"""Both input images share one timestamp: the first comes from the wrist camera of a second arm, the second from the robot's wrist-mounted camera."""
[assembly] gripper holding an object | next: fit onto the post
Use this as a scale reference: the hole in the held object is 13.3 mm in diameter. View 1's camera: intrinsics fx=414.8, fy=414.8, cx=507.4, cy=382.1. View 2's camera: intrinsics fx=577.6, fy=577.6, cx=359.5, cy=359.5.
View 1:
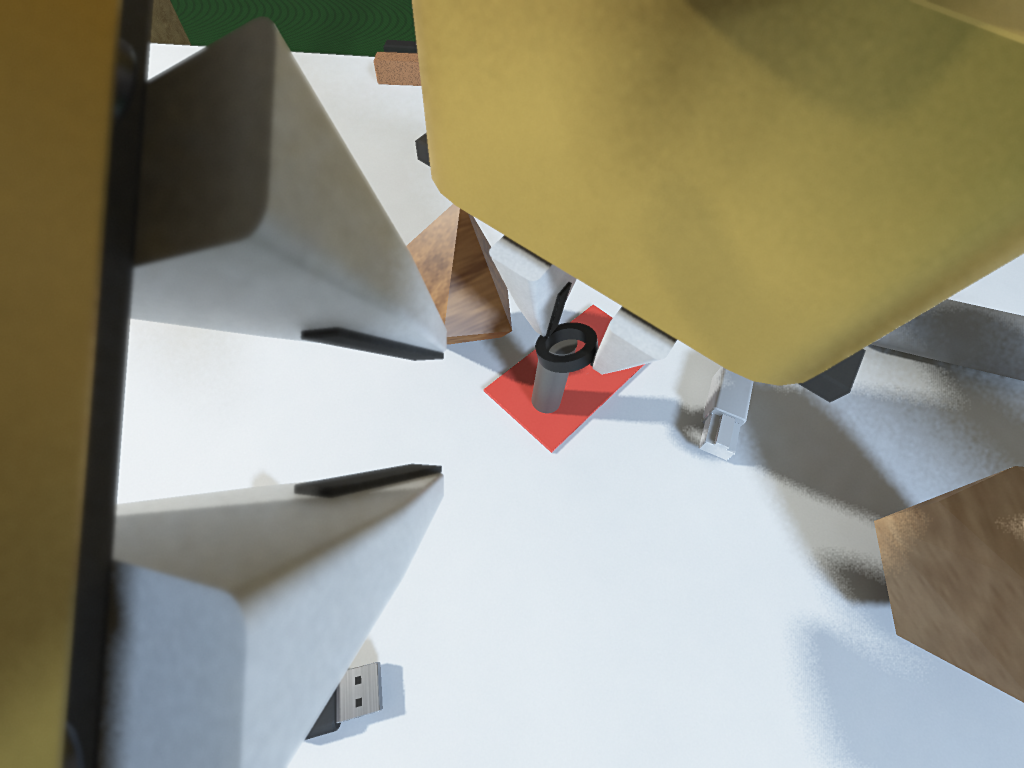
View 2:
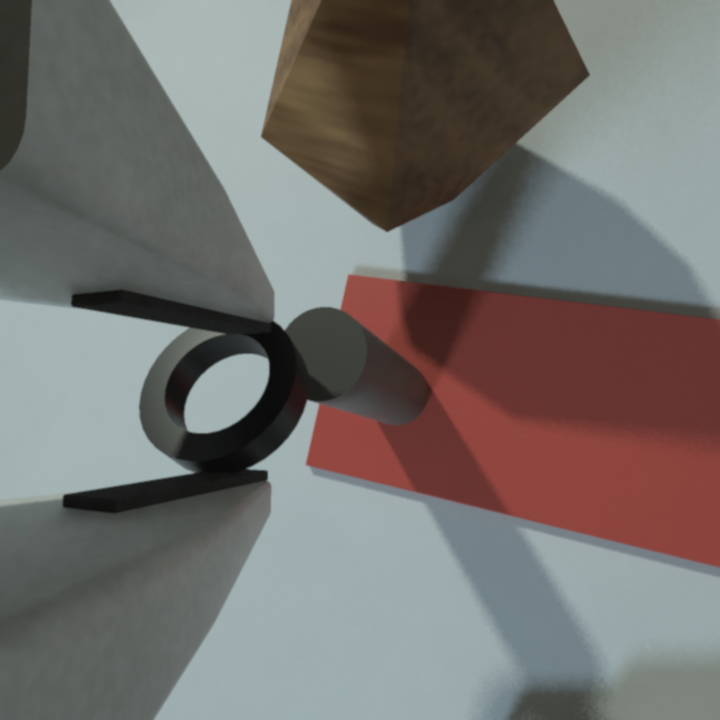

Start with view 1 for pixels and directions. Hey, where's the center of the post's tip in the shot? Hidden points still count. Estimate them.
(559, 340)
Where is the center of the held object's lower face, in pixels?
(567, 352)
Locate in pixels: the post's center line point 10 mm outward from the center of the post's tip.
(564, 321)
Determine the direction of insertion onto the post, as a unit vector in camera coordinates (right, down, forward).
[-0.04, 0.56, 0.83]
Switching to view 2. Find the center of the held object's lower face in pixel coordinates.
(233, 399)
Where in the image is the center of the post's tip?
(320, 353)
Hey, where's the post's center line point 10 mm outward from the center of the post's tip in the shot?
(289, 337)
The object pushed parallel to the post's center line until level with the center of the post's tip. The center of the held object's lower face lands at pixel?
(259, 405)
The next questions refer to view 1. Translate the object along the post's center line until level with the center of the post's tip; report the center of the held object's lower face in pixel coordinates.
(564, 365)
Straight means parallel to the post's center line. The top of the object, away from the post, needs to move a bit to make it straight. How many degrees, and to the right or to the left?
19° to the right
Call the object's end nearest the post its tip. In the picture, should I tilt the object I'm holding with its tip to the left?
Yes
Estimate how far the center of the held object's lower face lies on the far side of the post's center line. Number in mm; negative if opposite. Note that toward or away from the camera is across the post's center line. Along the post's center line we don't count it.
-10.3
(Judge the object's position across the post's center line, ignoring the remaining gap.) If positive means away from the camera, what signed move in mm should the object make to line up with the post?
+10.3 mm
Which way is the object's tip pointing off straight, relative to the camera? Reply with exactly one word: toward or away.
toward
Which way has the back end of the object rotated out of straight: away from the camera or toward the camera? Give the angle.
Away from the camera, 8°
